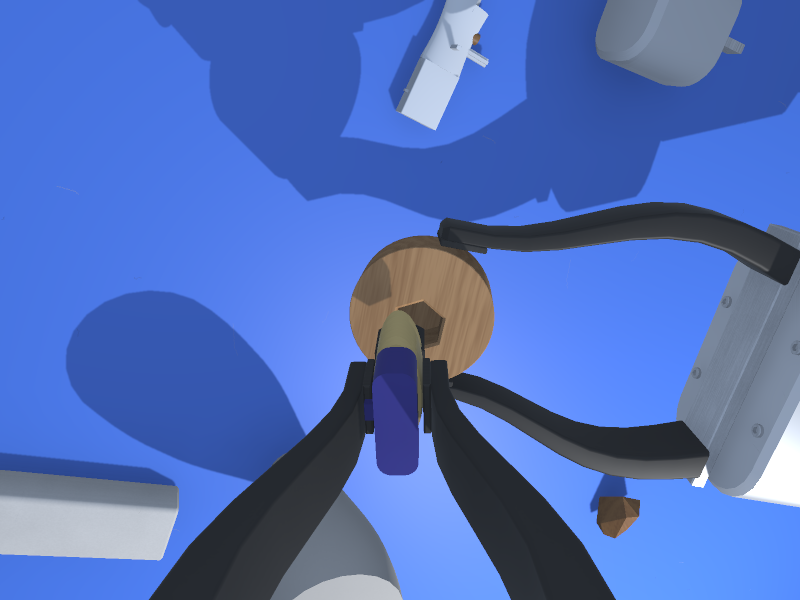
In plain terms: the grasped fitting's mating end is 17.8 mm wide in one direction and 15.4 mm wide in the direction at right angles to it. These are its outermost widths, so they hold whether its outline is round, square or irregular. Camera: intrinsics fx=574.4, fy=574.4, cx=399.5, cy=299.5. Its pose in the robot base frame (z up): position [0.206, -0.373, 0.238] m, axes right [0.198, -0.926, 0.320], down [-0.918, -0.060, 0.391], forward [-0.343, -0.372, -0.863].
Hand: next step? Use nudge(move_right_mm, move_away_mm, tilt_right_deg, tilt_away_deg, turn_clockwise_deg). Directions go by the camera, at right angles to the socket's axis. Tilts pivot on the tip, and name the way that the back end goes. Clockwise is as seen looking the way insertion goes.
nudge(4.3, -2.6, -4, 0, 13)
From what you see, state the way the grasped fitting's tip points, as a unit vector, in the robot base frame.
[0.00, -0.36, -0.93]
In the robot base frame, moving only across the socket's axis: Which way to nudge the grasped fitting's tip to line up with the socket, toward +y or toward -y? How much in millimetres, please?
-y, 3.9 mm
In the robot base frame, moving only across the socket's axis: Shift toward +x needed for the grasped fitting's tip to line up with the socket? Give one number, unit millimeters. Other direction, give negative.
+2.7
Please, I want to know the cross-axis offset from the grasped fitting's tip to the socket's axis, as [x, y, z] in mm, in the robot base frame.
[2.7, -3.9, 1.8]
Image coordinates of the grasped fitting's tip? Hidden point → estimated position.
x=401, y=340
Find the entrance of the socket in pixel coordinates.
x=417, y=326
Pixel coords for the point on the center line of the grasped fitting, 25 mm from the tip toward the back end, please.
x=399, y=374
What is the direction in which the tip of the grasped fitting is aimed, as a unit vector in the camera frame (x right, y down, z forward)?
[0.03, -0.35, 0.94]
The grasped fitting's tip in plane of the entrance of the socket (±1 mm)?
No
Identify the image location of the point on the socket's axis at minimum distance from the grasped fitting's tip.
x=415, y=335
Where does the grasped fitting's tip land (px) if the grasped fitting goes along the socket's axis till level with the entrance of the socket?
x=404, y=330
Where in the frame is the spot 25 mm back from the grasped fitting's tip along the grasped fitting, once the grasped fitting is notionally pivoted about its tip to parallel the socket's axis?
x=394, y=373
